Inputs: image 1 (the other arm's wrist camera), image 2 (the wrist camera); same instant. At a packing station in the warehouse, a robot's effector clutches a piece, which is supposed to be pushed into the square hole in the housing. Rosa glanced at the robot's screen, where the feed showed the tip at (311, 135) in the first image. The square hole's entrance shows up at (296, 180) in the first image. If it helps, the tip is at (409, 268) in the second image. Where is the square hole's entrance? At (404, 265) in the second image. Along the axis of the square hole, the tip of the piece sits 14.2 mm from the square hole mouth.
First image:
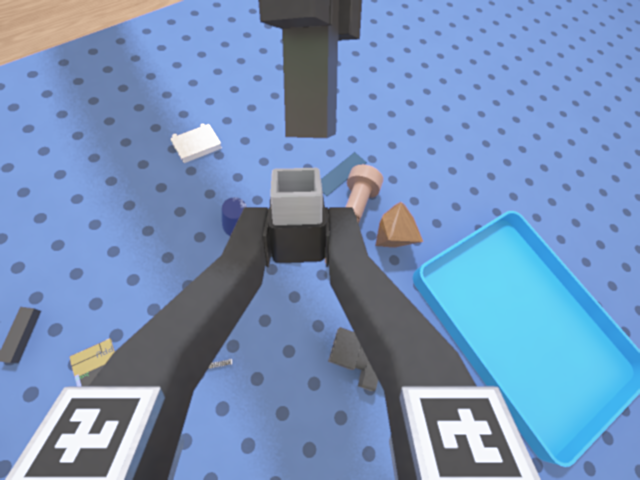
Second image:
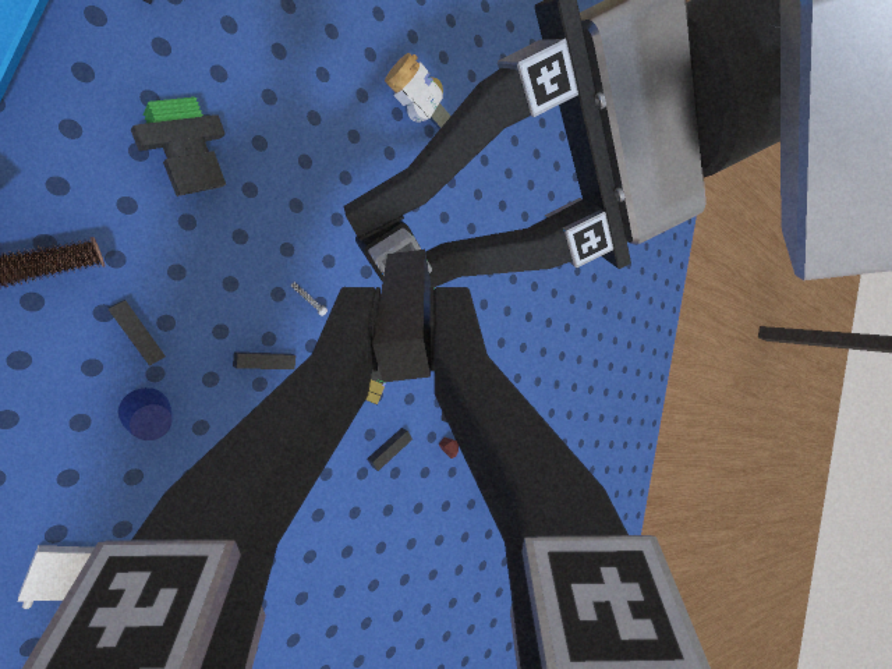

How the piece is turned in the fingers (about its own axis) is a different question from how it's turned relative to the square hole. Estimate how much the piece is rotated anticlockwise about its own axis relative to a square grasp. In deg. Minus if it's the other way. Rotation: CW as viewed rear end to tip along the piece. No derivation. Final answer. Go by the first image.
9
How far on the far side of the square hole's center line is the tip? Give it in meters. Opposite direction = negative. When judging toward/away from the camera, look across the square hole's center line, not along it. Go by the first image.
0.000
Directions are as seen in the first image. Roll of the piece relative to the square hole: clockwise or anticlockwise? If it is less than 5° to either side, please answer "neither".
clockwise
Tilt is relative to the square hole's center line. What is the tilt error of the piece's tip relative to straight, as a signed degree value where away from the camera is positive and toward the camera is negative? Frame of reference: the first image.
-21°
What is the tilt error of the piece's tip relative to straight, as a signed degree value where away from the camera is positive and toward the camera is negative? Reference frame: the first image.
-21°
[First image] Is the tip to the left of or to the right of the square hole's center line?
right
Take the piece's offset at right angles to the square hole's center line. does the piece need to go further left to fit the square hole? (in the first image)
yes
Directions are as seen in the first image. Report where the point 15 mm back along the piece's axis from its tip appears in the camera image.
(311, 75)
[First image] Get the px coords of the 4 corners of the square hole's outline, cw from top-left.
(277, 170), (314, 169), (316, 191), (276, 192)
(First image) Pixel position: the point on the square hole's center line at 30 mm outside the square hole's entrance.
(292, 75)
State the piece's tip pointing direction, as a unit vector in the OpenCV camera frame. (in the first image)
[0.00, 0.93, 0.38]
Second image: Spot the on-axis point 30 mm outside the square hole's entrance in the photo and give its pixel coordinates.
(434, 298)
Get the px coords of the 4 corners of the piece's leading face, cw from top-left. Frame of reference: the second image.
(387, 254), (424, 249), (430, 282), (394, 286)
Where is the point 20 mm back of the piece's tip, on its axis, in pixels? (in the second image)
(406, 303)
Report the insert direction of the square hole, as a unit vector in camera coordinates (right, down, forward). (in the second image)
[-0.34, -0.42, 0.84]
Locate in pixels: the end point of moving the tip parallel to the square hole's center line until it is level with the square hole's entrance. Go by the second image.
(396, 254)
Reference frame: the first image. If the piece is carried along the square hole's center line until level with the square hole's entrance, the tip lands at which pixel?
(311, 179)
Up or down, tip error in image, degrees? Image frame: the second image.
Up 9°
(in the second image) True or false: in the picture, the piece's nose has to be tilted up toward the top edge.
False
